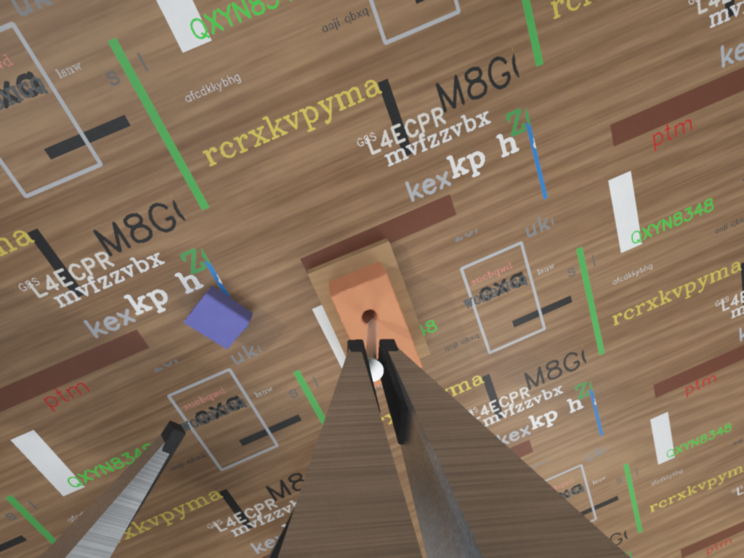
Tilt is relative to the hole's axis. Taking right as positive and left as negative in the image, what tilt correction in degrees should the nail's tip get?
-9.3°
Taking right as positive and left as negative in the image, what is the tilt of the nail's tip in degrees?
9.3°
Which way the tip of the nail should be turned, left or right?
It should be turned to the left.
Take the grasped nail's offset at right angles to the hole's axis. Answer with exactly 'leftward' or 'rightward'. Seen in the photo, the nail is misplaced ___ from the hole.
rightward
